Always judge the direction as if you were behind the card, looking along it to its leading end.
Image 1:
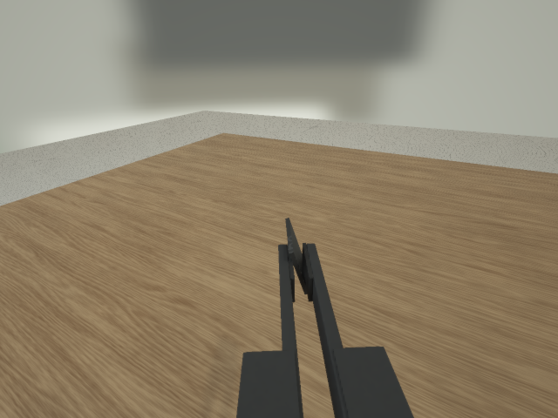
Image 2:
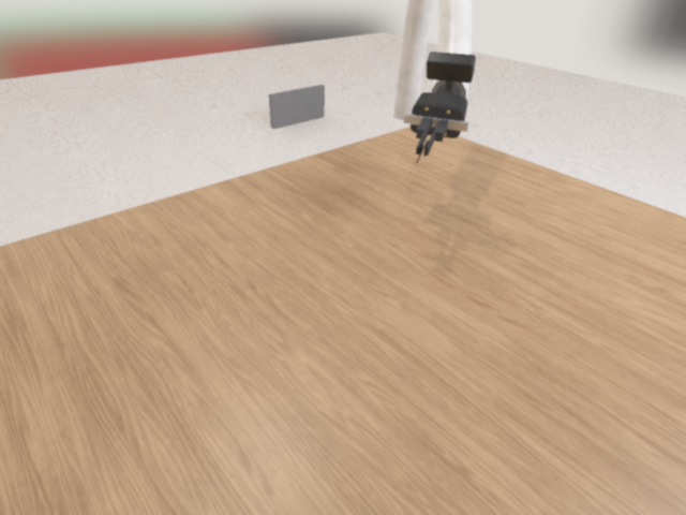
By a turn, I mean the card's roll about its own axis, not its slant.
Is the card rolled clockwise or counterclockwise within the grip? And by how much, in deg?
Counterclockwise, 17°
